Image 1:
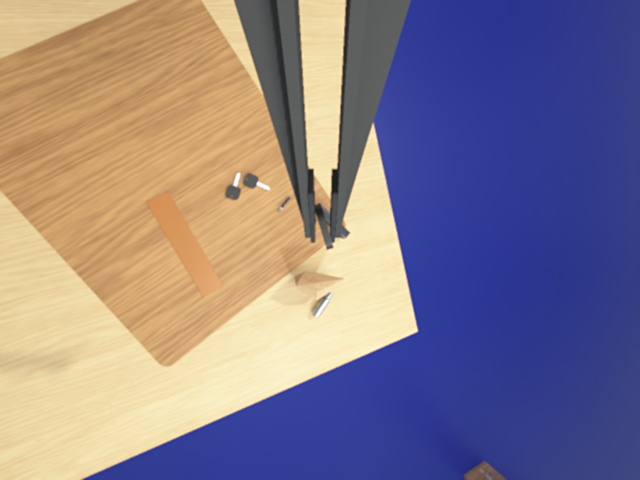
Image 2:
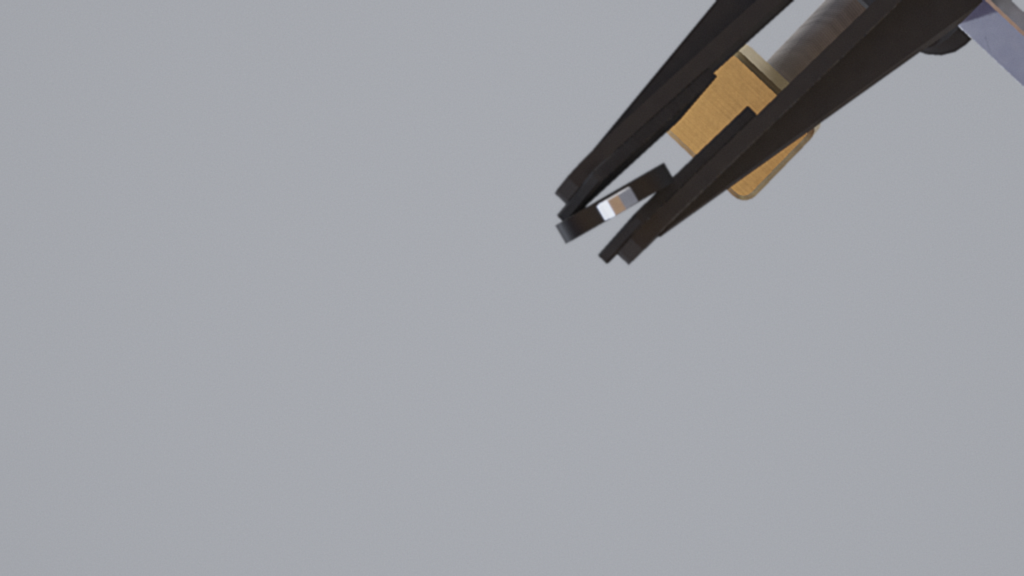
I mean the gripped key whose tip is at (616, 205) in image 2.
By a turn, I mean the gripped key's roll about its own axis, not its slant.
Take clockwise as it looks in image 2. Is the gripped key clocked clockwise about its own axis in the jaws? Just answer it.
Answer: yes
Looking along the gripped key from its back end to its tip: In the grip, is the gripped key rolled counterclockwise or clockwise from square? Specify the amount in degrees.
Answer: counterclockwise, 16 degrees
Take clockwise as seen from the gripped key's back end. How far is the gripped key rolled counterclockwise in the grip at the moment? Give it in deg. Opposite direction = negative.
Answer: 16
